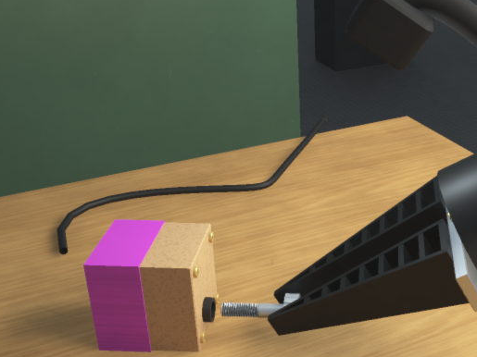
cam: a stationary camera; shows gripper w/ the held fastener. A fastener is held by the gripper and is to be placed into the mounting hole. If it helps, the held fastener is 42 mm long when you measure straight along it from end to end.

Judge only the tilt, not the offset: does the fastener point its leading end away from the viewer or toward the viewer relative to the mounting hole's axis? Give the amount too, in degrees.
0.0°
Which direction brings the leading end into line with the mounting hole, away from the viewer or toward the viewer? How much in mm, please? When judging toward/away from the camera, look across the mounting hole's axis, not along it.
Can't tell exactly from this view: probably between 9.0 mm toward and 2.0 mm away. I'd look again from closer, or from another side.
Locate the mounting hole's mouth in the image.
[212, 309]
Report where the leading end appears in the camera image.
[222, 309]
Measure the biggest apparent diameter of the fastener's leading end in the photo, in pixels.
14 px
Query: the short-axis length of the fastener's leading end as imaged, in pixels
3 px
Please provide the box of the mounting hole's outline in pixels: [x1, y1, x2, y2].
[210, 301, 214, 318]
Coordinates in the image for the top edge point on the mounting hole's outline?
[213, 301]
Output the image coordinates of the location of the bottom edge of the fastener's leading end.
[221, 316]
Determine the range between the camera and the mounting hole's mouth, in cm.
41.8 cm
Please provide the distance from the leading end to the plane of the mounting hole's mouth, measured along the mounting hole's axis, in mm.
5.0 mm
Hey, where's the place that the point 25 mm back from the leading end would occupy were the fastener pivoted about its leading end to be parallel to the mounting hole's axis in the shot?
[268, 310]
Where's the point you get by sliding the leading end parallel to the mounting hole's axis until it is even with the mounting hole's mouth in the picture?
[213, 309]
